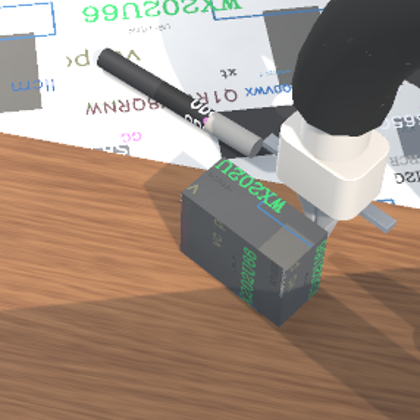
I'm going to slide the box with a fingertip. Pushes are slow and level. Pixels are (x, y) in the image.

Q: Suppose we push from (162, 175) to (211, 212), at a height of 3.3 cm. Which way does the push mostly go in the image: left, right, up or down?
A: right

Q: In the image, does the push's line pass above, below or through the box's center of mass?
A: Through it

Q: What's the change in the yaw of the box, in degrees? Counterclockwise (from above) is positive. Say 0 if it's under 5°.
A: 0
